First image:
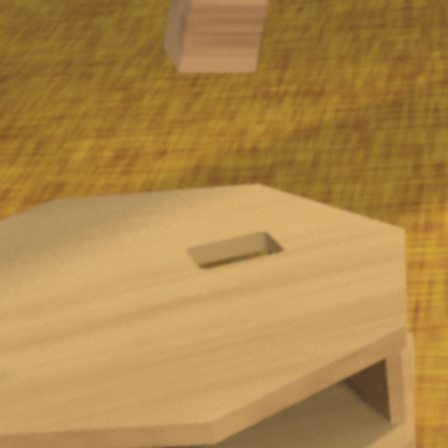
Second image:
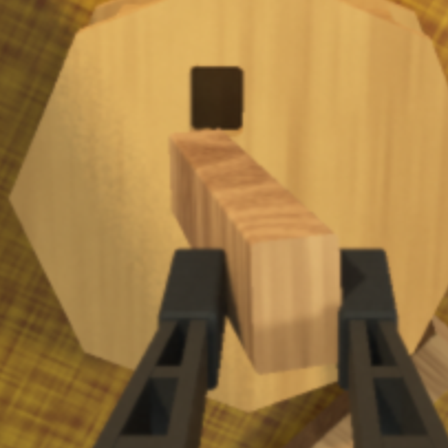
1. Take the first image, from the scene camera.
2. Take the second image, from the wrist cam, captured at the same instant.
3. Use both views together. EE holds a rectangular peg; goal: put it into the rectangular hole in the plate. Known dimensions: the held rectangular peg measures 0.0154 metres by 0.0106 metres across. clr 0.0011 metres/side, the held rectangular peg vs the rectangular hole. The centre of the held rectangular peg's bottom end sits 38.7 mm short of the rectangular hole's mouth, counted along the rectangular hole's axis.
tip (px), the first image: [209, 59]
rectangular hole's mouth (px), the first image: [234, 249]
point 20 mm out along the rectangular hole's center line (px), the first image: [222, 154]
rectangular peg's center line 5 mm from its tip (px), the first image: [213, 35]
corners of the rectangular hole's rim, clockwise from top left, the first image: [183, 248], [265, 230], [286, 251], [201, 270]
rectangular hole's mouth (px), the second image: [216, 101]
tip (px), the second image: [197, 170]
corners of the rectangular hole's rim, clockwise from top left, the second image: [189, 65], [243, 66], [242, 136], [189, 135]
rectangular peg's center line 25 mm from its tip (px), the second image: [220, 201]
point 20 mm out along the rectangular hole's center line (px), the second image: [210, 133]
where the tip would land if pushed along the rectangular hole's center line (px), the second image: [210, 101]
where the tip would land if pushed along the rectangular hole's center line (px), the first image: [232, 247]
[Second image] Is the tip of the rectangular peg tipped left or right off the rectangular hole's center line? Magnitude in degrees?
11° left
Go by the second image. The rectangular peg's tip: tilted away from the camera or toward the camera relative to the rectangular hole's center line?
away
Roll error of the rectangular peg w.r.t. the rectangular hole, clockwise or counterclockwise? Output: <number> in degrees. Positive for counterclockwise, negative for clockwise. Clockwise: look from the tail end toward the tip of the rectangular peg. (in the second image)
+1
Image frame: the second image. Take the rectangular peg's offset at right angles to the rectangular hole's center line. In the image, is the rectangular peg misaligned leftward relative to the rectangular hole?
Yes
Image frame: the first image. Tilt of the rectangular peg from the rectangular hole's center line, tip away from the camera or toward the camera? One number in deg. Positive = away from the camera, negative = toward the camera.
+10
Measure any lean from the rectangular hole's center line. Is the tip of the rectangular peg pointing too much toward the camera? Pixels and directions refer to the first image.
No
